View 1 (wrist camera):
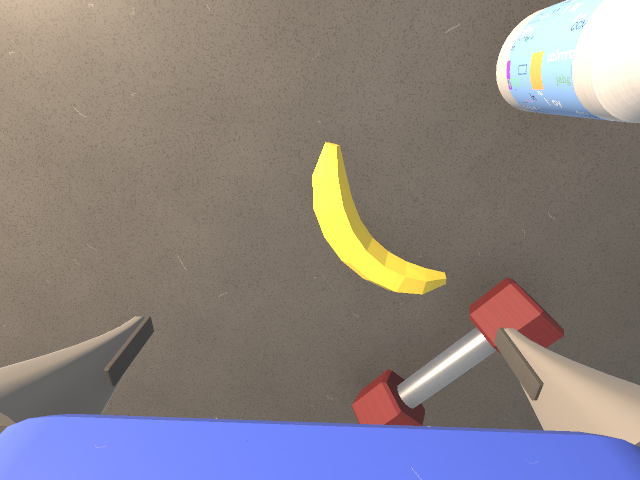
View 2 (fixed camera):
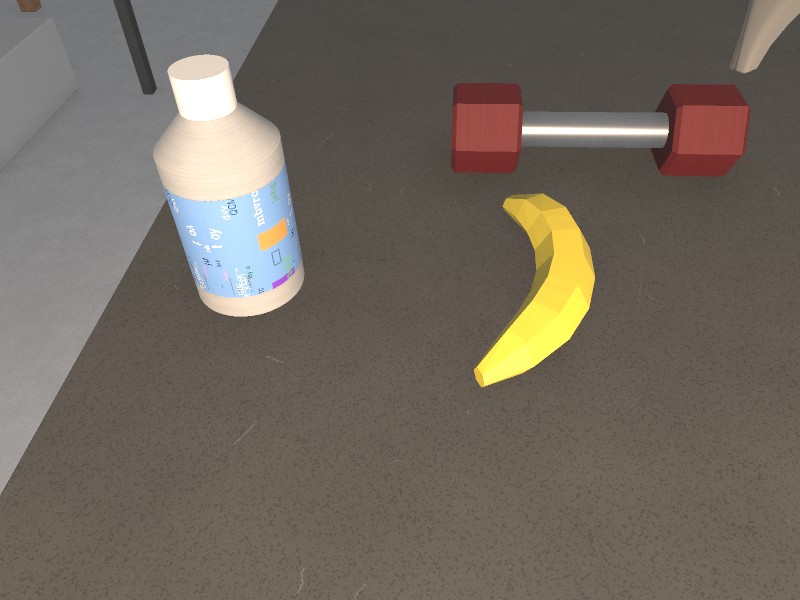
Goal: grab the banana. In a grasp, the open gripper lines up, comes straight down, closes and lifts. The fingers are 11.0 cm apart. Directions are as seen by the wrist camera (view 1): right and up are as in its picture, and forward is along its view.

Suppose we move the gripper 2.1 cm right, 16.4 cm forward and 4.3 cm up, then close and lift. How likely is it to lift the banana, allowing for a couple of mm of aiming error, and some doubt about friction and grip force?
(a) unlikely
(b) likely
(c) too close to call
b

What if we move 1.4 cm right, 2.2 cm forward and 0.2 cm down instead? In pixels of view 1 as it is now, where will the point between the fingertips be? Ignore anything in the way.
(358, 319)

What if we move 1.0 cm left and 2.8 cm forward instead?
(296, 310)

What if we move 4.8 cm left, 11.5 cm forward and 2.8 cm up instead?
(248, 240)

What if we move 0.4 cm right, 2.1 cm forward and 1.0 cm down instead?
(334, 341)

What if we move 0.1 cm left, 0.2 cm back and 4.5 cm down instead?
(318, 471)

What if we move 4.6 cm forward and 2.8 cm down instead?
(322, 362)

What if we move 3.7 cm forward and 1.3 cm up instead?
(322, 275)

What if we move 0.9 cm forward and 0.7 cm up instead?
(323, 302)
